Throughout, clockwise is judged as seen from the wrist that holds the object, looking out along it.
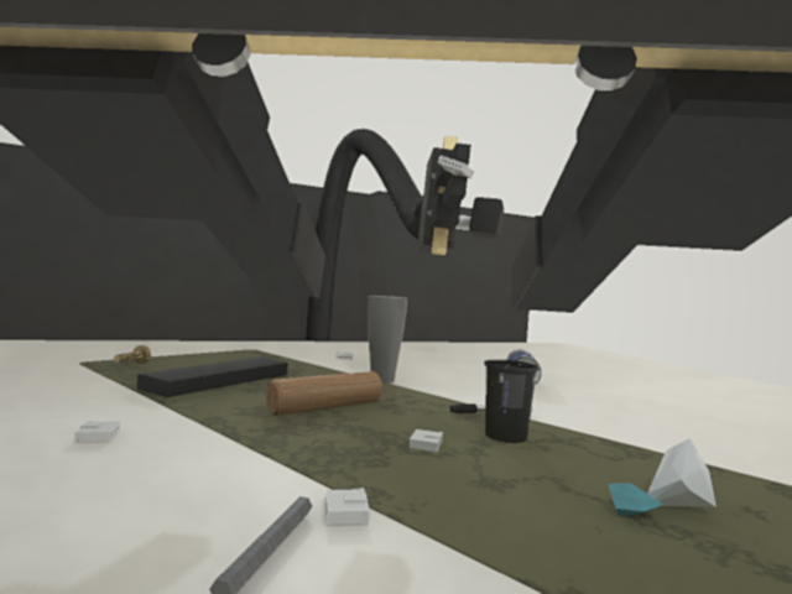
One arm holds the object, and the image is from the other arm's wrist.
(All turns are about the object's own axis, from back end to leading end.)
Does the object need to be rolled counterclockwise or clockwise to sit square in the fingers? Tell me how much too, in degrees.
20° clockwise

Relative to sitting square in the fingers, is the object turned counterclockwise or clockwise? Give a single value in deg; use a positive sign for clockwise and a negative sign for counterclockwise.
-20

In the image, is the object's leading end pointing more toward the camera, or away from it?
toward
